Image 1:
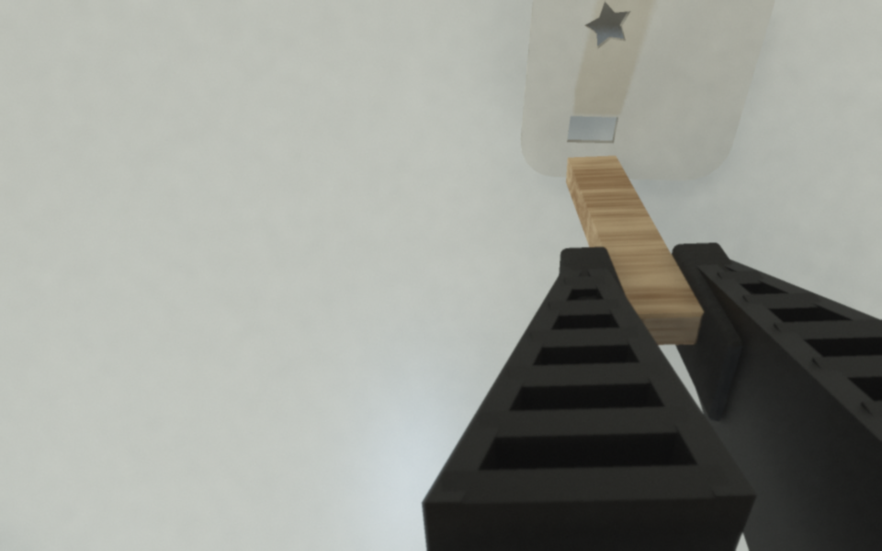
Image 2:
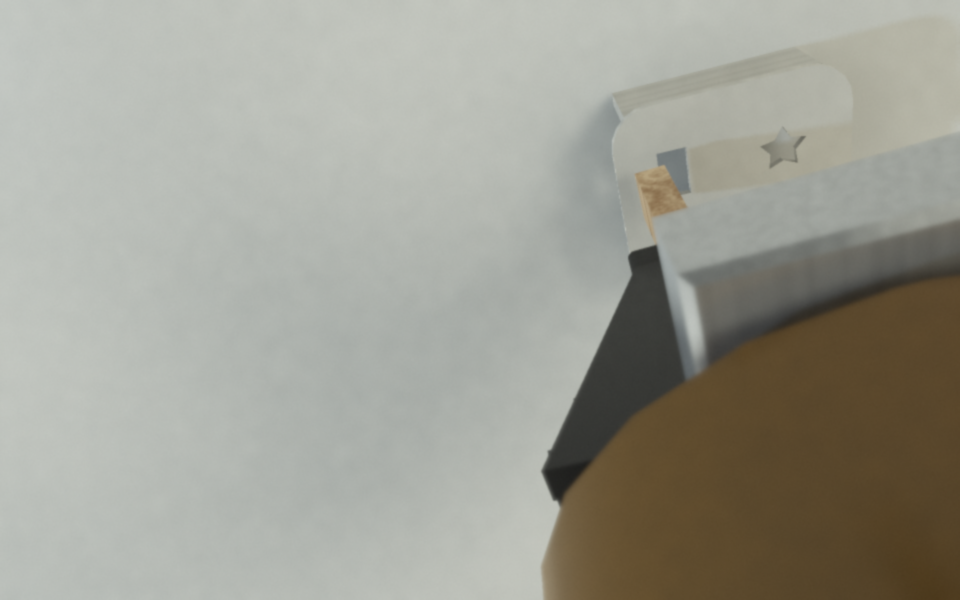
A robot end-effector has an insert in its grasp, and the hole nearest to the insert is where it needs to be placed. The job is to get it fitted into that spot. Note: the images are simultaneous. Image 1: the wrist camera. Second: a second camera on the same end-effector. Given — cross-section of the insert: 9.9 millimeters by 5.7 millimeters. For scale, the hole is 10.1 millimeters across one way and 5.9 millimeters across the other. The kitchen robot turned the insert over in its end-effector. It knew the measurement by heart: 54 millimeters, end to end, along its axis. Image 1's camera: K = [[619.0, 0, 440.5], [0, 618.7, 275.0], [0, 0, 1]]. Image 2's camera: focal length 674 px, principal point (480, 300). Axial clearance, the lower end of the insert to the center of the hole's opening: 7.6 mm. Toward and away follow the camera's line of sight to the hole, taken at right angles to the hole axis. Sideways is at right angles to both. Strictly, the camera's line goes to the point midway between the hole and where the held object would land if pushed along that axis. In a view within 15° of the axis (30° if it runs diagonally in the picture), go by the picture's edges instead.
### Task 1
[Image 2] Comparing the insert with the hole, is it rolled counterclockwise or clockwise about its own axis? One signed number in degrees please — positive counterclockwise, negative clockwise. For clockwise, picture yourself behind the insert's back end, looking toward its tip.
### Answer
+3
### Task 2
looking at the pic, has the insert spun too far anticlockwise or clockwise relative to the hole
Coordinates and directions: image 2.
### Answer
anticlockwise
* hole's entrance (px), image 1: (592, 129)
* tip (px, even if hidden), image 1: (590, 168)
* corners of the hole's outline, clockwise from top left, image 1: (570, 116), (618, 117), (613, 143), (566, 142)
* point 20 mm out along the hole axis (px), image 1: (609, 170)
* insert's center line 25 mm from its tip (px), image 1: (617, 227)
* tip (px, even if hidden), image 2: (653, 191)
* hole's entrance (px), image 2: (674, 173)
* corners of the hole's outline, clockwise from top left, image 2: (656, 153), (686, 146), (691, 192), (662, 199)
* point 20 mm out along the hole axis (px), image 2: (698, 216)
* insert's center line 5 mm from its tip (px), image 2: (658, 202)
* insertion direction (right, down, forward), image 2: [0.03, -0.54, 0.84]
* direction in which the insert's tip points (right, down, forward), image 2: [0.01, -0.56, 0.83]
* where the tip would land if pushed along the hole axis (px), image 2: (646, 176)
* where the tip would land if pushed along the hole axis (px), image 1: (584, 153)
